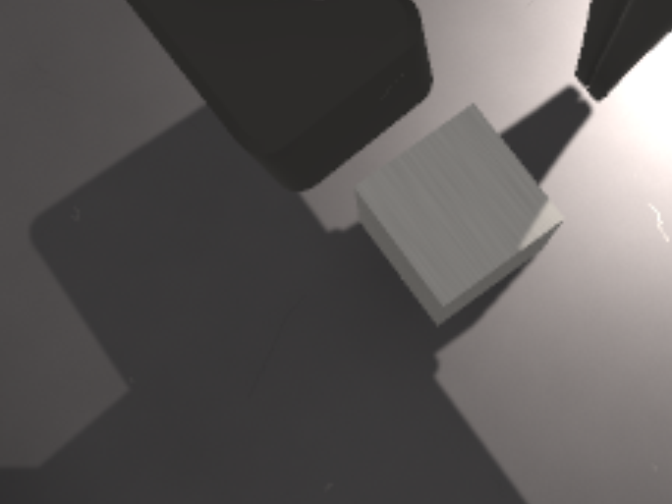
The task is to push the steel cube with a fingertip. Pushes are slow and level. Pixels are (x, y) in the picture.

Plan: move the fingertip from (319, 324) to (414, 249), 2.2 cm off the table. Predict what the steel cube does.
It slides along with almost no turn.
